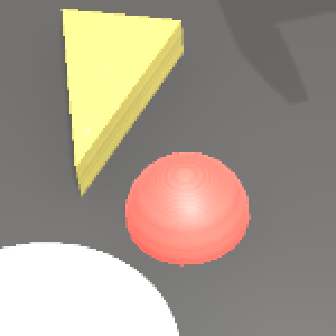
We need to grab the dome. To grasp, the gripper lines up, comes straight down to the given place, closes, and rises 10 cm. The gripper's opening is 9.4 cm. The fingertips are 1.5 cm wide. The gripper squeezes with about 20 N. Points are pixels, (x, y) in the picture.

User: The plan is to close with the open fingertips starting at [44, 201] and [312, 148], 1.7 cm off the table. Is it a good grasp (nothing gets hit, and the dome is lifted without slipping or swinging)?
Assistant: No.
